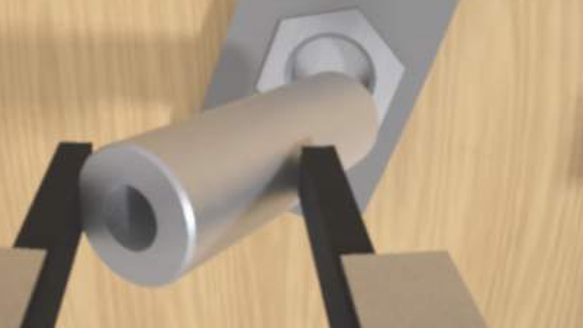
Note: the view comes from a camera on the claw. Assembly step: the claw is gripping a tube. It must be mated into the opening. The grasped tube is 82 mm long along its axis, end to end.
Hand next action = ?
Swing the tube's back end 20° right, pivoting on its tip. Shift the tube 4.3 mm left and 3.2 mm away from the camera. Then push it straight in.
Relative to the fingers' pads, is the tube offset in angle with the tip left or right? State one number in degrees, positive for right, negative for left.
35
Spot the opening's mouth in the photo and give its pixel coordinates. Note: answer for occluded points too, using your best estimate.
[329, 78]
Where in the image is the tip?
[332, 119]
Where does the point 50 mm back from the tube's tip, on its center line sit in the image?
[232, 169]
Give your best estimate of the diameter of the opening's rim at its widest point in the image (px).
81 px
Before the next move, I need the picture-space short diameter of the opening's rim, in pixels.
77 px
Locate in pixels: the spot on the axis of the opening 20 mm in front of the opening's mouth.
[323, 96]
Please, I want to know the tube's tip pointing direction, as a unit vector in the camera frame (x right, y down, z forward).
[0.57, -0.07, 0.82]
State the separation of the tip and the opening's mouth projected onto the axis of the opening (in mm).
46.4 mm
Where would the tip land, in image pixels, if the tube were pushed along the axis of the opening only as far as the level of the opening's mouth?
[344, 72]
